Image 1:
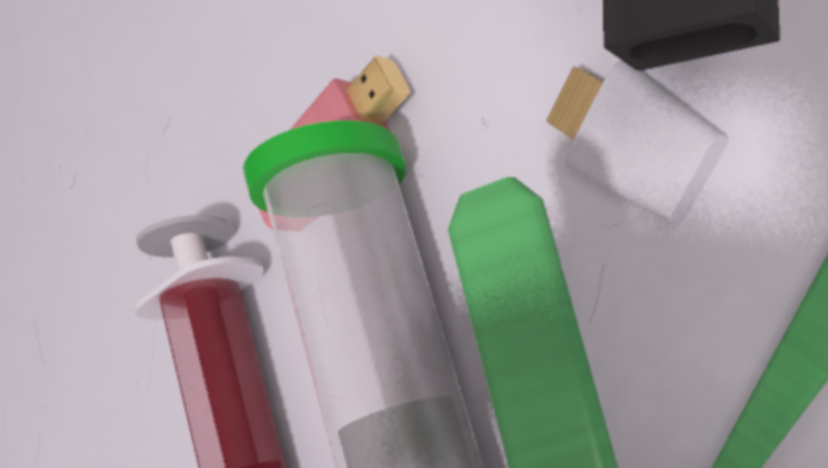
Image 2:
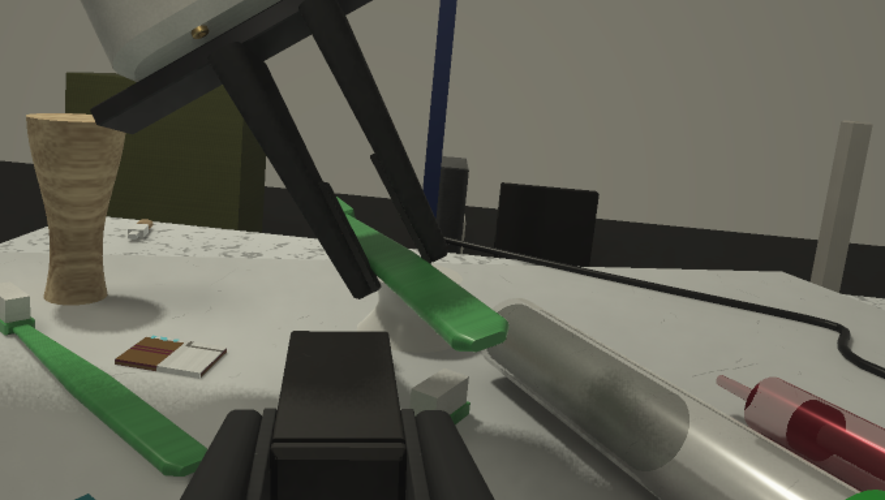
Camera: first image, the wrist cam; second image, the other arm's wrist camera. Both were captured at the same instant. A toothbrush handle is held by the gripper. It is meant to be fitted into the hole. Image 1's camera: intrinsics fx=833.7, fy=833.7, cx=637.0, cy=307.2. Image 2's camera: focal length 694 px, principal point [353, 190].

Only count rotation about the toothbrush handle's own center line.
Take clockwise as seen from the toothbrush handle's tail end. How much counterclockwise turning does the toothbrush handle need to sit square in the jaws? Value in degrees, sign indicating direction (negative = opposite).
-17
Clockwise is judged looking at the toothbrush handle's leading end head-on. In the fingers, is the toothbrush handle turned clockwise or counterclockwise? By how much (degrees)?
clockwise, 17 deg
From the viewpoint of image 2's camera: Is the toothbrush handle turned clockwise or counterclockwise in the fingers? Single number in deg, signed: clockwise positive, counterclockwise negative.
17
